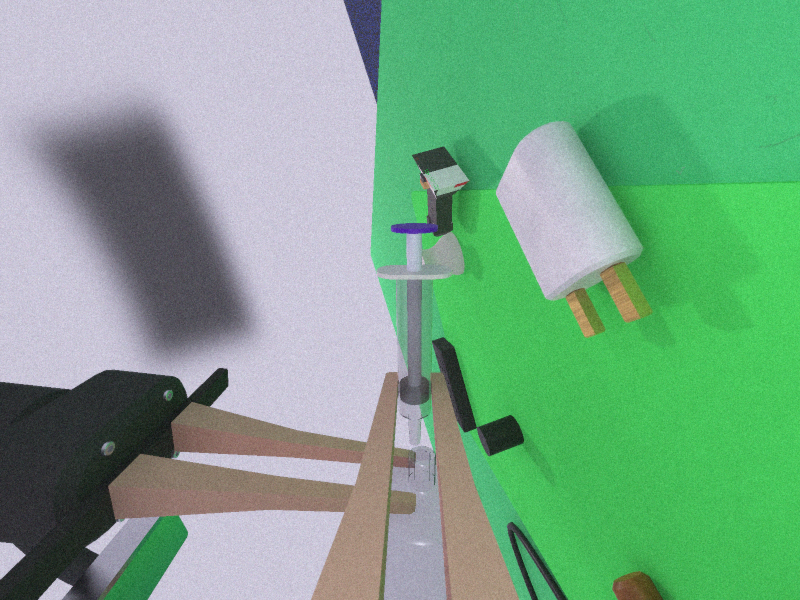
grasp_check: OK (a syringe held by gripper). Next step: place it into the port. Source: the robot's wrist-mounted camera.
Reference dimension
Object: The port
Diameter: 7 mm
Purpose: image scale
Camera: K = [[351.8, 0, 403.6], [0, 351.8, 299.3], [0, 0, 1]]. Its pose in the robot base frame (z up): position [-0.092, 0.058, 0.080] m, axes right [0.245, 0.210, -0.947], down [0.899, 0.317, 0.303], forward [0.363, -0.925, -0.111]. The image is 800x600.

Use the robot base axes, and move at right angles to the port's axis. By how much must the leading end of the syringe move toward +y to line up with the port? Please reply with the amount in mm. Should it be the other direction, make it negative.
-0.7

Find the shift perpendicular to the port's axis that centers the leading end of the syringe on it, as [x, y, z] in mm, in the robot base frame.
[0.8, -0.7, -3.3]

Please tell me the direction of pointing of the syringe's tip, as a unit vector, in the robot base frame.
[0.97, 0.00, 0.24]

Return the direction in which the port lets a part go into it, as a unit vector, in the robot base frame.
[0.97, 0.00, 0.24]

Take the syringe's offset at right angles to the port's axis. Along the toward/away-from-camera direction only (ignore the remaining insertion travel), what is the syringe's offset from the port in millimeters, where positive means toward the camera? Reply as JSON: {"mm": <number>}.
{"mm": 1.5}

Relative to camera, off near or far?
Near

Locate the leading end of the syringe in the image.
(414, 441)

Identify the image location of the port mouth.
(422, 454)

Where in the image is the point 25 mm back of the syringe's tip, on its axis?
(414, 390)

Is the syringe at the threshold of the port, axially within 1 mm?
No

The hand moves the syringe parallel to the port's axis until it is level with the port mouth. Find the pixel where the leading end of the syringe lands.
(414, 457)

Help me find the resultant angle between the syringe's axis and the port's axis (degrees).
0.0
